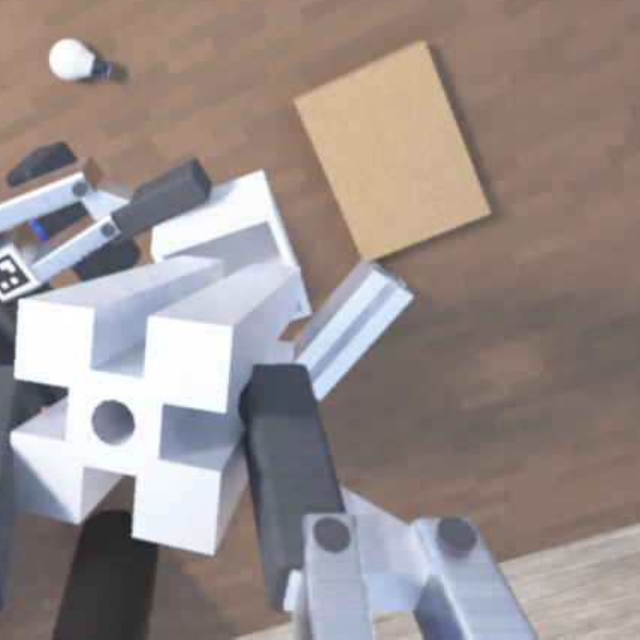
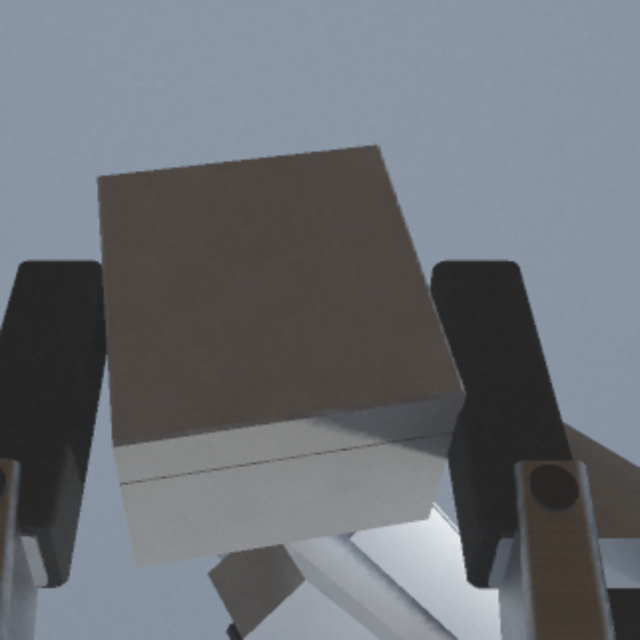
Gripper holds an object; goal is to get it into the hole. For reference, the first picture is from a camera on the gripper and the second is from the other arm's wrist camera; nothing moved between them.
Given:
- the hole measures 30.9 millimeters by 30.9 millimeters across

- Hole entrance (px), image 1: (232, 283)
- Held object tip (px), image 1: (235, 319)
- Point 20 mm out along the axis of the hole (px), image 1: (237, 323)
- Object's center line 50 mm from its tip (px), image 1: (188, 359)
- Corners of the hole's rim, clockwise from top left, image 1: (160, 256), (268, 219), (302, 310), (200, 342)
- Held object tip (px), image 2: (274, 480)
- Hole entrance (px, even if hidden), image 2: (261, 408)
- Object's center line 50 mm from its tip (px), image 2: (402, 596)
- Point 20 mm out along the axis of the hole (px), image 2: (259, 479)
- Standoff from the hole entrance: 21.4 mm
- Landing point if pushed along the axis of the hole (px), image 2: (277, 405)
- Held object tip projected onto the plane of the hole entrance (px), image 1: (230, 277)
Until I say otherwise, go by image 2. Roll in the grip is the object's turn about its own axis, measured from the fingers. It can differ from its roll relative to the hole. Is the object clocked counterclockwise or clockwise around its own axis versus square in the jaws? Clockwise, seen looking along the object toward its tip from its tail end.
Clockwise
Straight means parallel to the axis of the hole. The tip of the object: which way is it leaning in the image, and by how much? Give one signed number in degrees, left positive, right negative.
28°
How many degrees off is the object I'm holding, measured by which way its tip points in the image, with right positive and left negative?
-28°
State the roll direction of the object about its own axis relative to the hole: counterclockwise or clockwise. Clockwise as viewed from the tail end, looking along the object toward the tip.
Clockwise
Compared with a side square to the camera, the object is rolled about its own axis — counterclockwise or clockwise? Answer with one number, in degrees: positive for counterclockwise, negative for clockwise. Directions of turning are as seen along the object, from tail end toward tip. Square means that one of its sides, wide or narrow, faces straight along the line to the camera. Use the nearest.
+11
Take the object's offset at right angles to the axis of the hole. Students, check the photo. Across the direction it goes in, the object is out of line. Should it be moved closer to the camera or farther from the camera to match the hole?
Closer
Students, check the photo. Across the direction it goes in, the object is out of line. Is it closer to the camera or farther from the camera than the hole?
Farther
